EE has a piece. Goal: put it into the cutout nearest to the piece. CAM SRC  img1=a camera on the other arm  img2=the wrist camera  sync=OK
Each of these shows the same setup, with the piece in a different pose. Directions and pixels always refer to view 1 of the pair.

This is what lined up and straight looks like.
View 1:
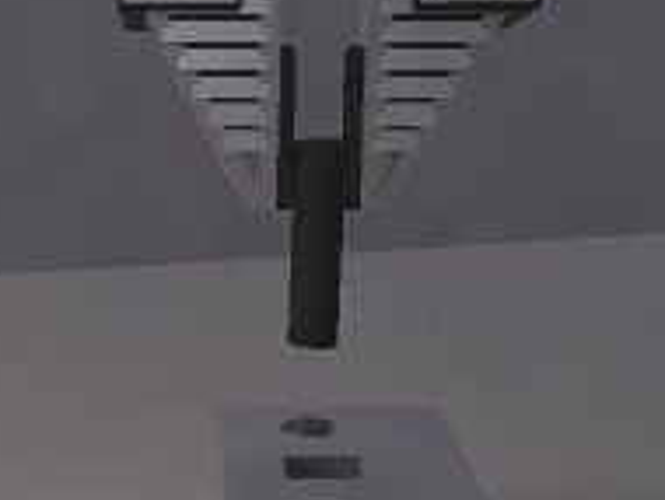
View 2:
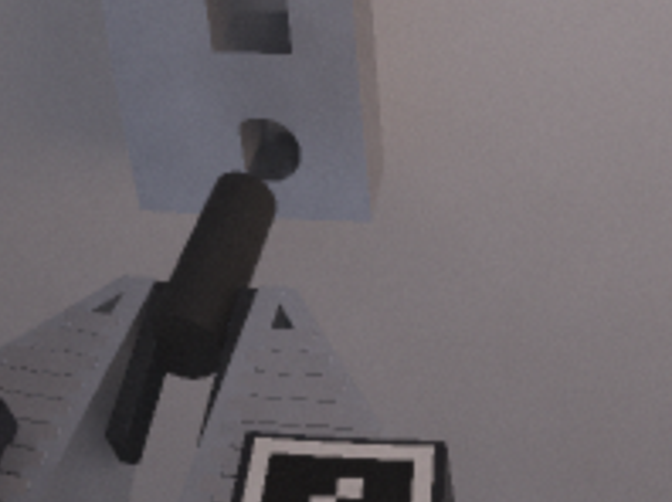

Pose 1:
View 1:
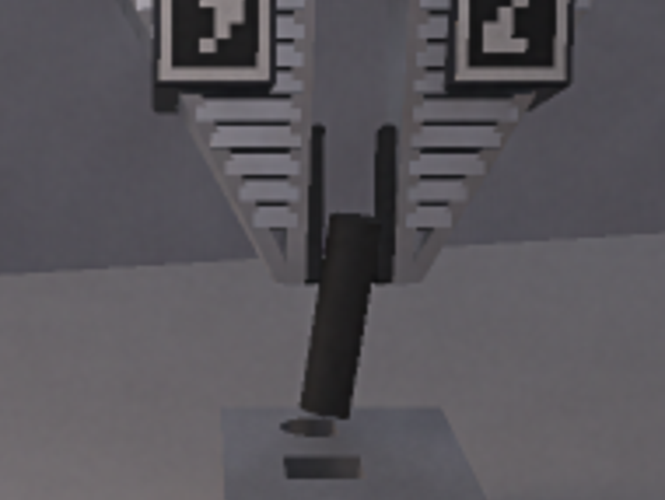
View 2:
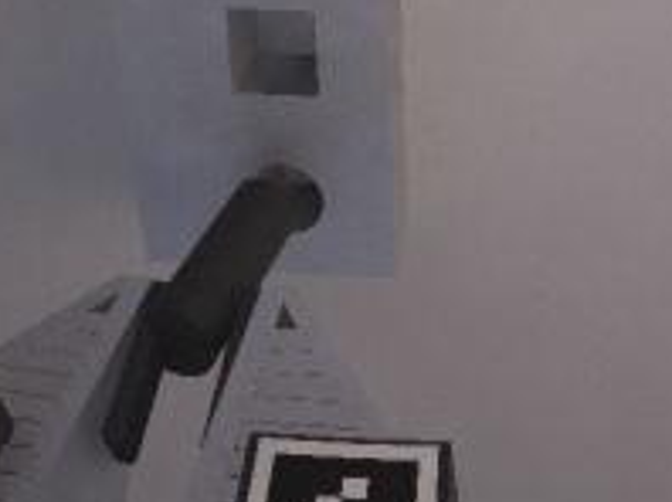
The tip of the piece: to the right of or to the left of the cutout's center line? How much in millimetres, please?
right, 2.1 mm
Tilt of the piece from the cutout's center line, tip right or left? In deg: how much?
left, 7°
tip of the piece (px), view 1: (329, 410)
